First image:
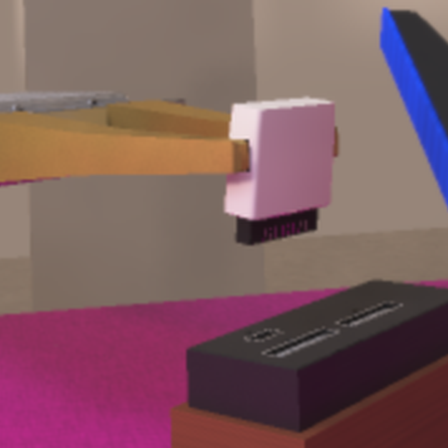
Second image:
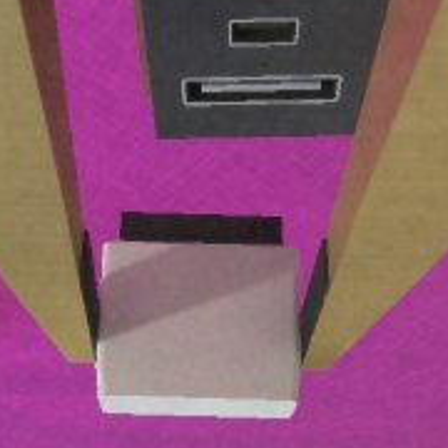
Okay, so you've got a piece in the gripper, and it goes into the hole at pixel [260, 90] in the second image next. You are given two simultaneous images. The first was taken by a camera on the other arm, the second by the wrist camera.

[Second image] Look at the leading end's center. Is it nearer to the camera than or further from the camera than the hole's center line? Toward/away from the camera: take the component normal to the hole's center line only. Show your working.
The second image: leading end at (201,220), hole at (260,90)
The first image: leading end at (277,236), hole at (302,342)
Let g be the gap along the axis, d the offset away from the second image's camera, and s the offset to the right in the second image
s ≈ -11.7 mm
In the second image it looks 22.3 mm out along the axis: 0.68 g + 0.73 d + 0.04 s = 22.3
In the first image it looks 28.6 mm out along the axis: 0.97 g - 0.14 d + 0.21 s = 28.6
Solving: g = 32.2 mm, d = 1.2 mm
=> further
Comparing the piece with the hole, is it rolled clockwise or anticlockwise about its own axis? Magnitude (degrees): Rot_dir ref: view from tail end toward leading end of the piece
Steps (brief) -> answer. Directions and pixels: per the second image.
Across its leading end, its midline runs from (121,218) to (281,223)
Matched to the hole, that would run from (122,221) to (281,219)
So it's rolled about 4° clockwise
=> 4 degrees clockwise
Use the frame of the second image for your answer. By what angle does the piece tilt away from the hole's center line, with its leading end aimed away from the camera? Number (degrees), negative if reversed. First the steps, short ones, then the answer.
If it were straight, the piece would be seen about 51° from end-on
It's seen about 59° from end-on
Its tail end leans 59 - 51 = 8° further from the camera, so its leading end points nearer to the camera
=> -8
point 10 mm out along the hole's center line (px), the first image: (300,307)
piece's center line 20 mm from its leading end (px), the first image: (281,166)
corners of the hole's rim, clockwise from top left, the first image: (263,353), (323,329), (338,331), (279,356)
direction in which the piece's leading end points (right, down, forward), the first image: [-0.06, 1.00, 0.02]
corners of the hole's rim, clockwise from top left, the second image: (185,81), (338,77), (335,99), (186,102)
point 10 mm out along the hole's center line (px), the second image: (261,127)
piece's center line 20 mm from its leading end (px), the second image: (199,316)
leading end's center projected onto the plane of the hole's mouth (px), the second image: (204,95)
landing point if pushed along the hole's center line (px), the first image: (282,352)
